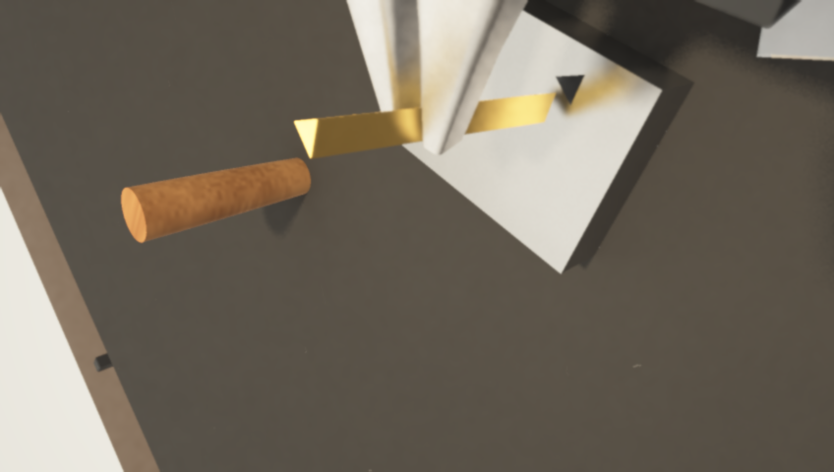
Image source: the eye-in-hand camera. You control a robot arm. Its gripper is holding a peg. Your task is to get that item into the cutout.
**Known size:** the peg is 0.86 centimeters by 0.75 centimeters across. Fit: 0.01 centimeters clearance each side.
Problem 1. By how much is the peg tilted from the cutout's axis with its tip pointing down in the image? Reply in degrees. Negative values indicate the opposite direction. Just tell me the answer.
3

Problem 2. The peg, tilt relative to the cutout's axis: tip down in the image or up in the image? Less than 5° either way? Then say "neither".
neither

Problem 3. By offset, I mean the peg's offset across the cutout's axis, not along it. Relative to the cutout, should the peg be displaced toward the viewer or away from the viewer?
Toward the viewer

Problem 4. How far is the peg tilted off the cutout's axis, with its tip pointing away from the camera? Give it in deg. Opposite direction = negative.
-3

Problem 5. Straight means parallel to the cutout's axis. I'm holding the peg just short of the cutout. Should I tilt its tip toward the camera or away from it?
Away from the camera.

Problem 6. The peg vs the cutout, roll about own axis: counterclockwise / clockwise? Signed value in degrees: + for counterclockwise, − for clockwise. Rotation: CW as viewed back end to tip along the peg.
3
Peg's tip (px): (543, 103)
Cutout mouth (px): (570, 85)
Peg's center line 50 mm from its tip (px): (399, 121)
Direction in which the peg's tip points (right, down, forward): [0.75, -0.21, 0.62]
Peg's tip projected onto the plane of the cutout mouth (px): (553, 101)
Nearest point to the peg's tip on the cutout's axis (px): (559, 87)
